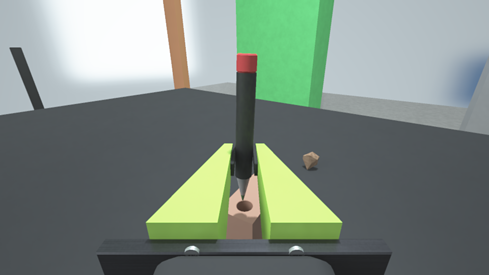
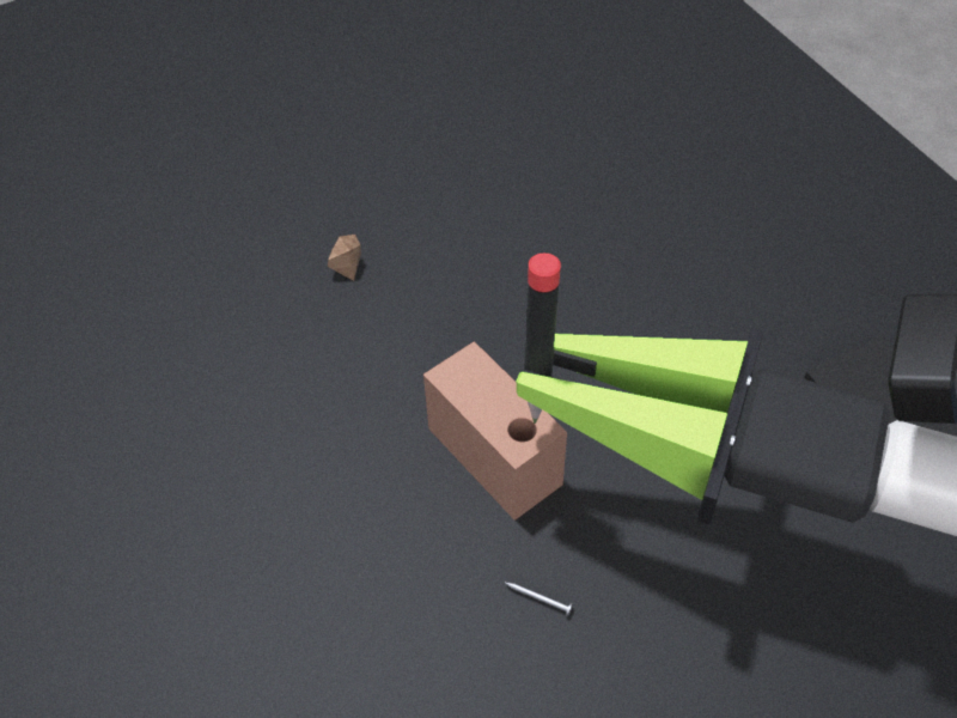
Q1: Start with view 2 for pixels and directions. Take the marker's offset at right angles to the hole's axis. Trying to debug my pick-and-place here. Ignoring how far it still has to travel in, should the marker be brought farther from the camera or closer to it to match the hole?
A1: Farther
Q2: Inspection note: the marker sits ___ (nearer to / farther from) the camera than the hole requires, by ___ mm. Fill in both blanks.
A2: Nearer to, 3.6 mm
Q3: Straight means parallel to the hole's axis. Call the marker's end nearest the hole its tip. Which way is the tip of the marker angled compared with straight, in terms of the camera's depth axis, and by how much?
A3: Toward the camera, 2°
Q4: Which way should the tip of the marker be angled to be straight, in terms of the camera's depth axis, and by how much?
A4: Away from the camera, 2°
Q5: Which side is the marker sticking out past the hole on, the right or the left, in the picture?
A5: right
